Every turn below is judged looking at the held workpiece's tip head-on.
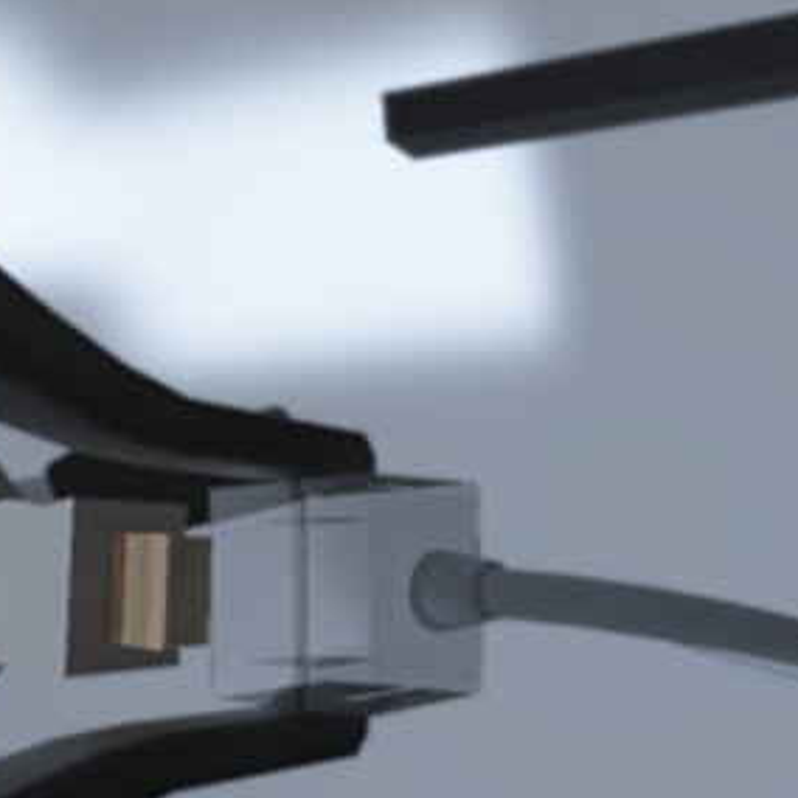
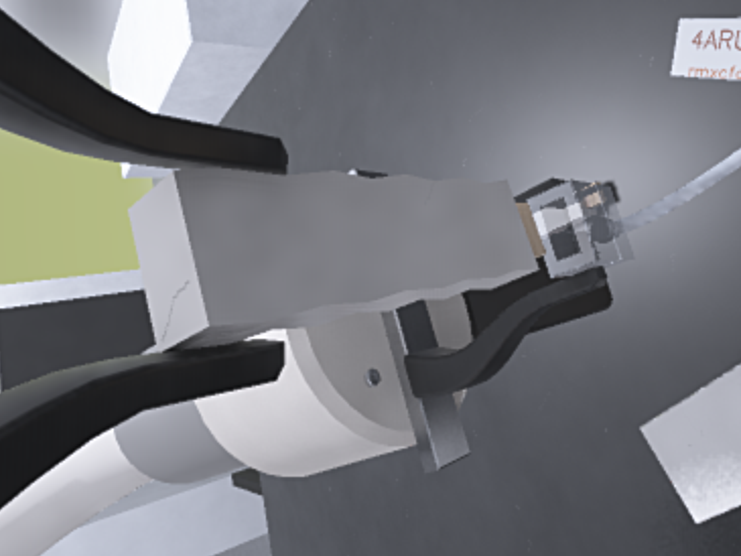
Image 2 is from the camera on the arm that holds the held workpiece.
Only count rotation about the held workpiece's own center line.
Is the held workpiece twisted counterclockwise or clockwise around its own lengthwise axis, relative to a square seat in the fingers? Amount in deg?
Clockwise, 19 deg
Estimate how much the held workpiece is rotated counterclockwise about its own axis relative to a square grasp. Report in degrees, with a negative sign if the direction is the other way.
-19
